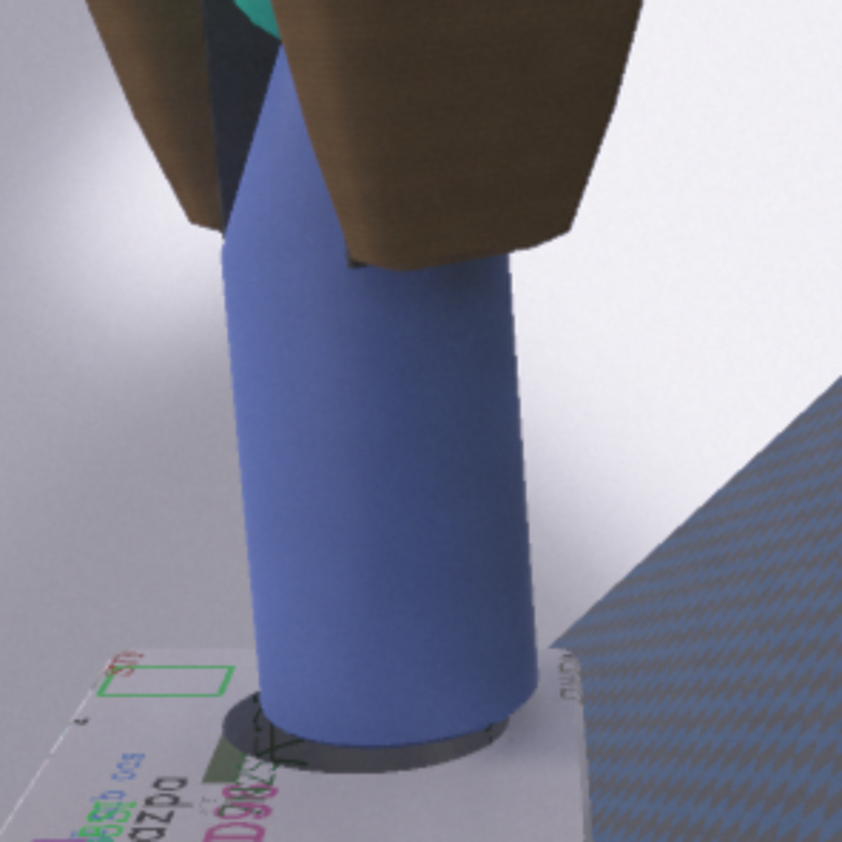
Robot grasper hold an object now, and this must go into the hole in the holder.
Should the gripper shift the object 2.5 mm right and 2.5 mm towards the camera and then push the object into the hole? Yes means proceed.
No. That move goes the wrong way. Swing the object's back end 4° right and 2° away from the camera, pivoting on its leading end. Shift the object 2.5 mm left and 2.5 mm towards the camera. Then push it straight in.
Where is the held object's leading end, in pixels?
[401, 693]
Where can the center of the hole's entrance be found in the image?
[366, 718]
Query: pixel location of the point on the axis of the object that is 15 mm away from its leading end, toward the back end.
[385, 494]
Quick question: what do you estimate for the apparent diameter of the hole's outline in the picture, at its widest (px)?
286
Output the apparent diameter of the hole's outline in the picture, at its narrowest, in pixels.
103
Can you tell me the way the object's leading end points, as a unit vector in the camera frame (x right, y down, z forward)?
[0.07, 0.99, 0.15]
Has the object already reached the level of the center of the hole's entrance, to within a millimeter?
yes
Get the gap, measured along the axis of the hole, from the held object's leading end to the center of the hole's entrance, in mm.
0.9
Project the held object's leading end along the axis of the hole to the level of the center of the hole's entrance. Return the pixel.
[401, 705]
